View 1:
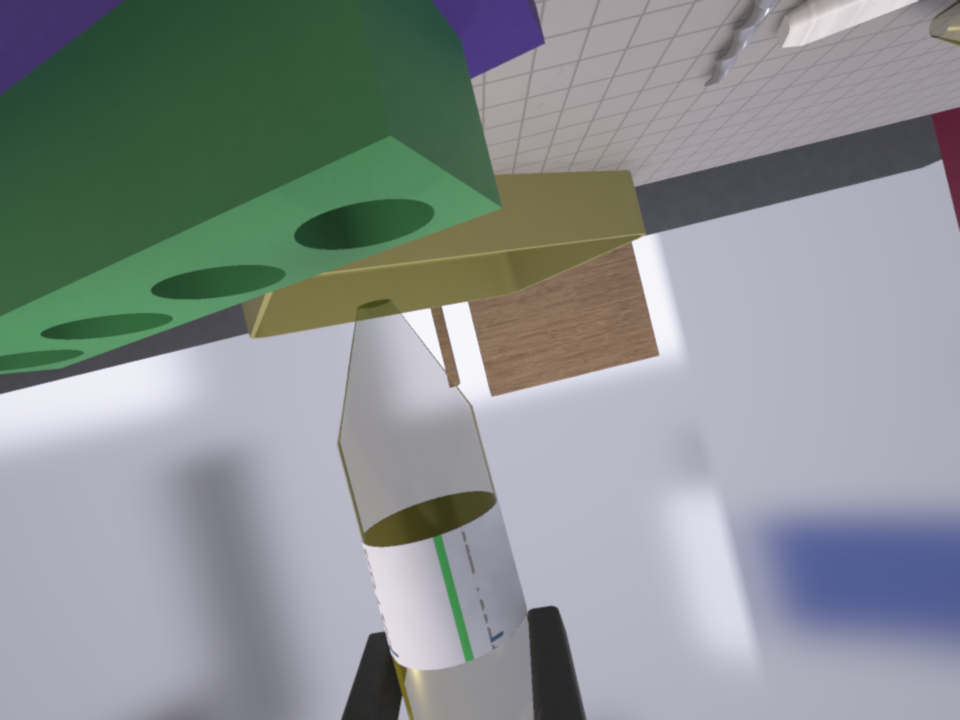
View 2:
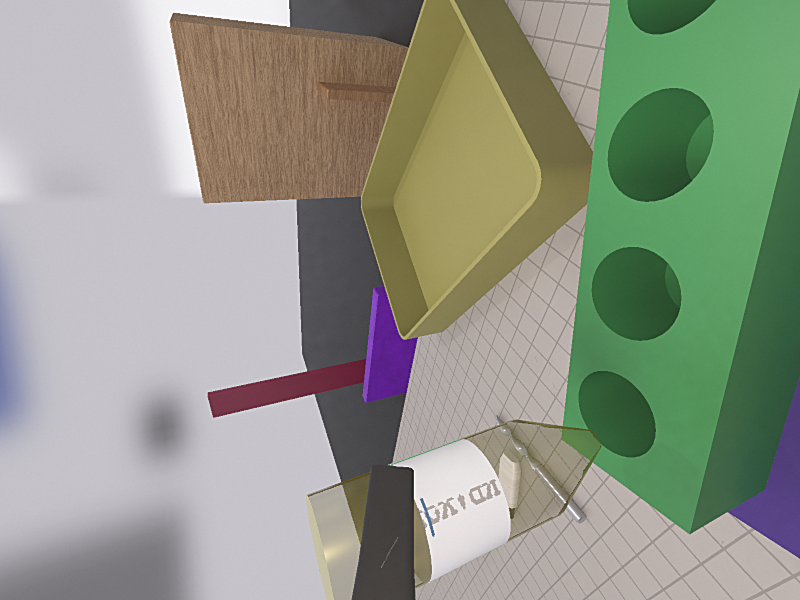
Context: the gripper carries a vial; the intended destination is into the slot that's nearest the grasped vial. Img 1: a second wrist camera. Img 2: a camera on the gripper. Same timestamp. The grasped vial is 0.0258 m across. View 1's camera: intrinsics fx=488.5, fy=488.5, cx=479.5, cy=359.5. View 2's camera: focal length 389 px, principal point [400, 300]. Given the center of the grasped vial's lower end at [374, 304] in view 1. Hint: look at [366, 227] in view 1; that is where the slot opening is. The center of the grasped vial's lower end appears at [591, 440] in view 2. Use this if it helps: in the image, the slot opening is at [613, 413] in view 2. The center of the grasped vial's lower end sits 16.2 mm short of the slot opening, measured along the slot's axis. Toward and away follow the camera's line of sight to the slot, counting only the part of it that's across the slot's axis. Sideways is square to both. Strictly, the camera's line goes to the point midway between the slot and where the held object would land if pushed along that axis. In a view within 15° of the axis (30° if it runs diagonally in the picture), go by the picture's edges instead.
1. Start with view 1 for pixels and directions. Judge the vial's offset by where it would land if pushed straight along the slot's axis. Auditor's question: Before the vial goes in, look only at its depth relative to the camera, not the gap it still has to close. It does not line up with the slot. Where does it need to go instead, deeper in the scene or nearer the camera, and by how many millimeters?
Deeper in the scene, 5.6 mm

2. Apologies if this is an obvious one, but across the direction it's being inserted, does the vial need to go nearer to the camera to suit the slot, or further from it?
further

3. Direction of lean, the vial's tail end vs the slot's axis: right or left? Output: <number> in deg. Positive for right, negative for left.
1

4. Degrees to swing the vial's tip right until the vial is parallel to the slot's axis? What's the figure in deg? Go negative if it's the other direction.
1

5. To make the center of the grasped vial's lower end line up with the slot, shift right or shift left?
Right

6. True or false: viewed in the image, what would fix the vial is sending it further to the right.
True

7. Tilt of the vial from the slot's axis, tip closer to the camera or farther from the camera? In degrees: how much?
1 deg farther
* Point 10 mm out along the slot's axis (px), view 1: [378, 275]
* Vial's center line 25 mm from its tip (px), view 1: [408, 433]
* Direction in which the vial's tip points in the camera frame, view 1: [-0.26, -0.97, 0.02]
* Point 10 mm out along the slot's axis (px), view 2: [590, 421]
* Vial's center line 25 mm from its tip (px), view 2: [525, 468]
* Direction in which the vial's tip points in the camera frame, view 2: [0.91, -0.17, 0.38]
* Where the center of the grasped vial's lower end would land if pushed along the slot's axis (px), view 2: [629, 425]
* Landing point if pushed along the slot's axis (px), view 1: [353, 220]
